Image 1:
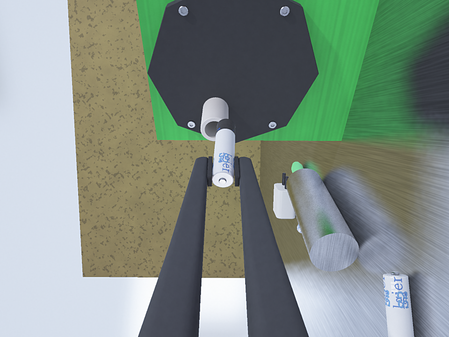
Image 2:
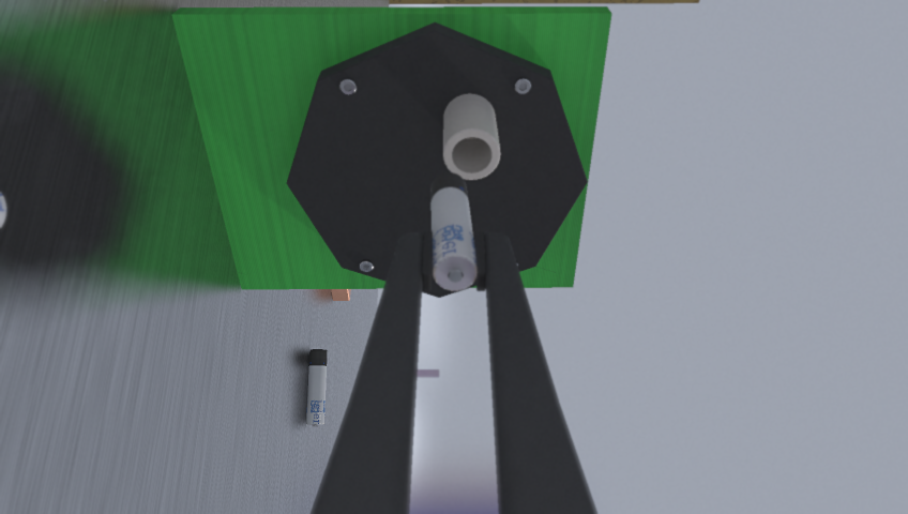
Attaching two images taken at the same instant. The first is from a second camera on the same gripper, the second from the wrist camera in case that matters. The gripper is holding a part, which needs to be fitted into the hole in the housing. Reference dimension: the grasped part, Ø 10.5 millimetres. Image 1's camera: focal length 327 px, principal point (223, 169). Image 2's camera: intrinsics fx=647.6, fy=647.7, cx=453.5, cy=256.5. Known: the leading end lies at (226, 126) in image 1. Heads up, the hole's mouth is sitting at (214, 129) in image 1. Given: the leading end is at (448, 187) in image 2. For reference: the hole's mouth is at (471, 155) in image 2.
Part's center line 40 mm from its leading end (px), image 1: (223, 174)
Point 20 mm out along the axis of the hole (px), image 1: (213, 149)
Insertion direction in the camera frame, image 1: [0.01, -0.62, 0.78]
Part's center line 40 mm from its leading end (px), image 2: (454, 264)
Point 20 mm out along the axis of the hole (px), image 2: (474, 190)
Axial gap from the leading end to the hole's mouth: 7.0 mm
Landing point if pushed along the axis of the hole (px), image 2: (448, 176)
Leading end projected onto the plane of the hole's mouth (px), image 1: (226, 119)
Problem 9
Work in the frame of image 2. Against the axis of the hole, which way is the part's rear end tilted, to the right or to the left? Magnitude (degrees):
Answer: Right, 2°
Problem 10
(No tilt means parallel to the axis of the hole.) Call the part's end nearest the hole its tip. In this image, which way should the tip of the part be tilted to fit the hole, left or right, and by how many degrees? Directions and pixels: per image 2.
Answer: Right, 2 degrees
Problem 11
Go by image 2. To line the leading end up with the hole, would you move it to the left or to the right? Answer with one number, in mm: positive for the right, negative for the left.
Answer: 7.2
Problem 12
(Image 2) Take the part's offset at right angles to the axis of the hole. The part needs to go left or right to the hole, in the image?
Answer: Right
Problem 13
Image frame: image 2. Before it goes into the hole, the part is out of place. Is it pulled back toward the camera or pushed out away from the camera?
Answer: Pushed out
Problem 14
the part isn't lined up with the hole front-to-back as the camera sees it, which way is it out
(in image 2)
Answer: back, away from the camera
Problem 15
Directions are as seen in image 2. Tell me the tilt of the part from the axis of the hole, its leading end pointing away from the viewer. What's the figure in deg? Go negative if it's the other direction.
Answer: 3
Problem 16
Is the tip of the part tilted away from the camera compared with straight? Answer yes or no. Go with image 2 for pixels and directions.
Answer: yes
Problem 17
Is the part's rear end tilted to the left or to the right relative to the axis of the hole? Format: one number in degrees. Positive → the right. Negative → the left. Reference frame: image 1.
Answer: -2
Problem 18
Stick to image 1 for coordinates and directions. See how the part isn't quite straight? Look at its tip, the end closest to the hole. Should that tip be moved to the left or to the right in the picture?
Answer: Left
